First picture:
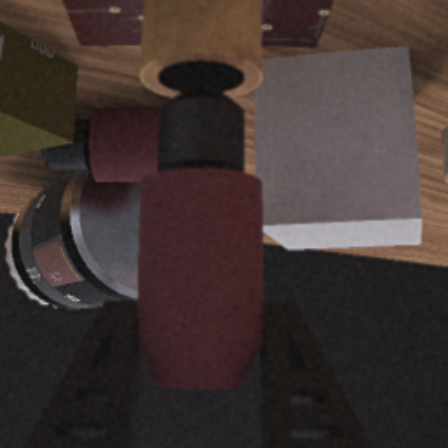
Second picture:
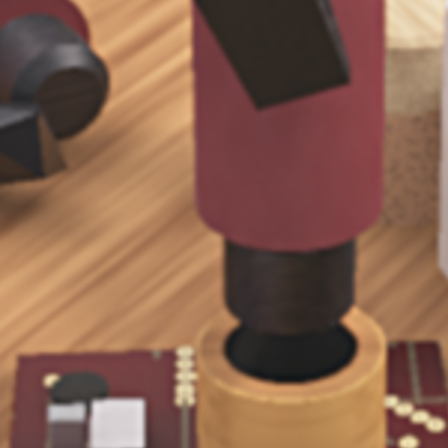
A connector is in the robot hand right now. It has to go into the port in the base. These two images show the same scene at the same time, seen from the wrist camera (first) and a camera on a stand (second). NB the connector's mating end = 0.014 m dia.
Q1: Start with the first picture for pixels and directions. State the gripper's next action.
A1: It's lined up and straight, so push it straight in.
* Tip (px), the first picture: [202, 100]
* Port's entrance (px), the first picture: [201, 78]
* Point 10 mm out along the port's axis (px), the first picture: [200, 134]
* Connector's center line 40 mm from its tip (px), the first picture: [199, 349]
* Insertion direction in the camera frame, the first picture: [0.01, -0.99, 0.14]
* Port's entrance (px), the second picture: [290, 347]
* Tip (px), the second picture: [289, 314]
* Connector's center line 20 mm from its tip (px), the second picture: [289, 151]
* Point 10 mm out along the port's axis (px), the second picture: [290, 268]
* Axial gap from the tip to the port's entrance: 4.1 mm
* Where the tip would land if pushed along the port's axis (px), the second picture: [290, 346]
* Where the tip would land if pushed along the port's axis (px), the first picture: [202, 77]
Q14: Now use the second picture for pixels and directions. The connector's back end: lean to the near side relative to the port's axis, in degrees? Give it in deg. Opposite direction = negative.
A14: 0
